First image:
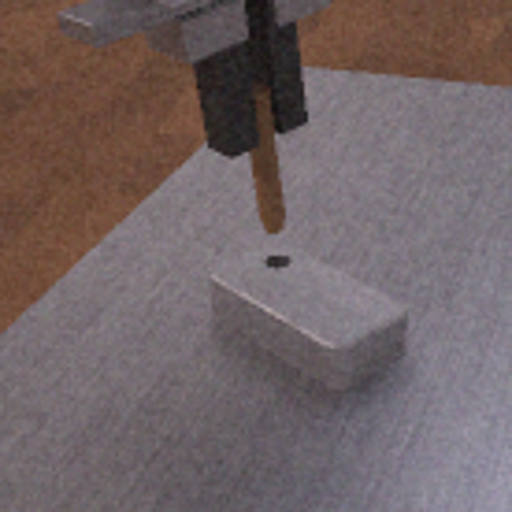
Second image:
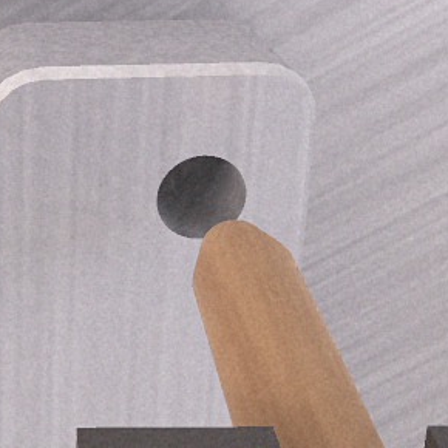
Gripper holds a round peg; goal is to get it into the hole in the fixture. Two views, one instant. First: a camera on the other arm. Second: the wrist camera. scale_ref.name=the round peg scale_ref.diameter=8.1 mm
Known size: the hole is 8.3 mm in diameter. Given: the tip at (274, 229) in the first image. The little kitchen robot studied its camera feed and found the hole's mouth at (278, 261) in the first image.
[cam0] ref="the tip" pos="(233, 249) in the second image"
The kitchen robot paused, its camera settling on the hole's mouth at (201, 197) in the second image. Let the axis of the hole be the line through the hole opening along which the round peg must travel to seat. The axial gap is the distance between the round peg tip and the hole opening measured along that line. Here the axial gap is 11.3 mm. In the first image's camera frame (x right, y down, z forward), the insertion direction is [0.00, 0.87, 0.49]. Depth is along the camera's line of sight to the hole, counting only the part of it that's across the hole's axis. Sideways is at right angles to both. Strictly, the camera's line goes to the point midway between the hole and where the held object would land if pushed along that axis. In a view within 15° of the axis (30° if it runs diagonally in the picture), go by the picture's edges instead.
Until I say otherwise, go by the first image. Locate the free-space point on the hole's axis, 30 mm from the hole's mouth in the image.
(273, 173)
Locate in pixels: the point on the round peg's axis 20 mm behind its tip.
(266, 171)
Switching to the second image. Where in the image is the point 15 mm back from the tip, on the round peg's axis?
(273, 353)
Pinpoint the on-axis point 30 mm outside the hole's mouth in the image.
(316, 393)
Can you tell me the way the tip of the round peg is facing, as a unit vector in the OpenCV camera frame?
[0.00, -0.32, 0.95]
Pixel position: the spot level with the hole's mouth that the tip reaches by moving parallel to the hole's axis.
(198, 190)
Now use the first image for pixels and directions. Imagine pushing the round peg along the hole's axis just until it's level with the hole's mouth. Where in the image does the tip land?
(276, 261)
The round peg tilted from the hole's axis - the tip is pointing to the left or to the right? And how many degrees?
right, 4°
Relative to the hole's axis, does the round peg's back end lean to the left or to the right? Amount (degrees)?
left, 4°
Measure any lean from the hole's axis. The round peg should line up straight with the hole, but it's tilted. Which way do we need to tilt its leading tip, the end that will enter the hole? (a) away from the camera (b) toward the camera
b
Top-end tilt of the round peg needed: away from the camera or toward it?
The top end needs tilting 3° away from the camera.
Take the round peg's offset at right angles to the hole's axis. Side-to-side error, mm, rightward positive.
-0.6 mm
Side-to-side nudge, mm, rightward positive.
0.6 mm
